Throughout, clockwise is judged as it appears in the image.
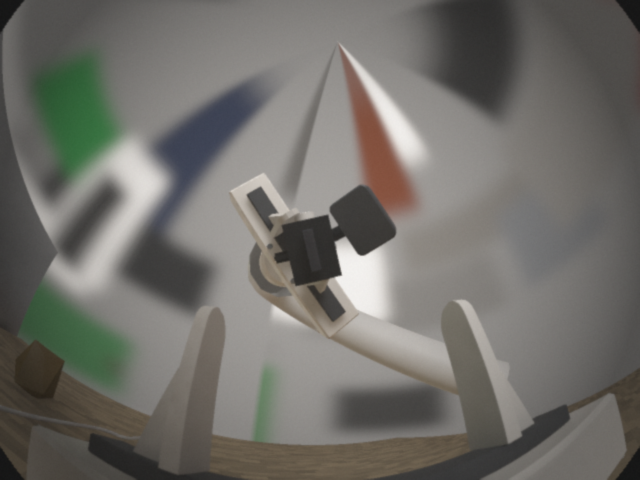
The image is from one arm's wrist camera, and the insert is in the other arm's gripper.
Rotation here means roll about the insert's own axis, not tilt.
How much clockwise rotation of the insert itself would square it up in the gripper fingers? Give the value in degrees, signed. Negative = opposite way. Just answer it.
-21
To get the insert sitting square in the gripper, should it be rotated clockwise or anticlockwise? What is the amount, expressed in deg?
Anticlockwise, 21 degrees
